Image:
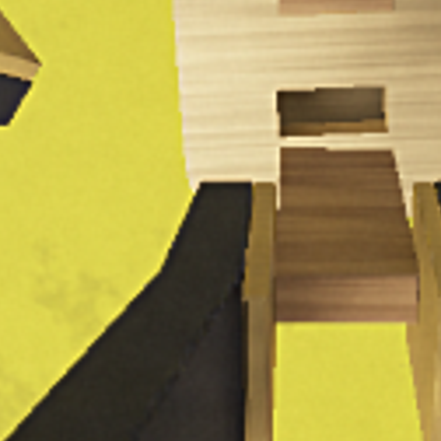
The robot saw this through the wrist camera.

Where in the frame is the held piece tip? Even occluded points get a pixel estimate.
(336, 167)

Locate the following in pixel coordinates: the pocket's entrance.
(332, 111)

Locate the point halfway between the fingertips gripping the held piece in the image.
(342, 262)

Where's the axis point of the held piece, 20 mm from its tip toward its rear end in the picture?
(340, 222)

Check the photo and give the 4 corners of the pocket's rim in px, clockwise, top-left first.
(276, 90), (387, 85), (387, 132), (278, 137)

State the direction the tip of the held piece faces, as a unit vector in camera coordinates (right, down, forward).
[0.02, -0.39, 0.92]

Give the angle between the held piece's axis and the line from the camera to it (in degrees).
20

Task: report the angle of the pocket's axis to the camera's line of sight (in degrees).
18

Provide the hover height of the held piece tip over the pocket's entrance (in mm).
24

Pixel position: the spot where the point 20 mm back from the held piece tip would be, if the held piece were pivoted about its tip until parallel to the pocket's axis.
(345, 223)

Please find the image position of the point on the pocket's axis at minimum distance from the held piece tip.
(342, 164)

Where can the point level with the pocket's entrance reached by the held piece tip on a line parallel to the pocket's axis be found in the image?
(327, 114)

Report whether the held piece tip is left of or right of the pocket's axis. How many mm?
1 mm left

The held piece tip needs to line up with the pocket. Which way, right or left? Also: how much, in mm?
1 mm right

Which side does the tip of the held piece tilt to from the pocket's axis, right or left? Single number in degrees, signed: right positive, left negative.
2

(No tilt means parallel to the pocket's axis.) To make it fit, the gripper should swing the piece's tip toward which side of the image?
Left

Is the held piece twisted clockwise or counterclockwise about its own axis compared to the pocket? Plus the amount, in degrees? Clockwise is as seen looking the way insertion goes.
3 deg clockwise

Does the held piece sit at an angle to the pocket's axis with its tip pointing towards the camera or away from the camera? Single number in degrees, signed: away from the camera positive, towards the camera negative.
1

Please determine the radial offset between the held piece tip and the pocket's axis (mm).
1

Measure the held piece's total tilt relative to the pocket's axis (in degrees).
2
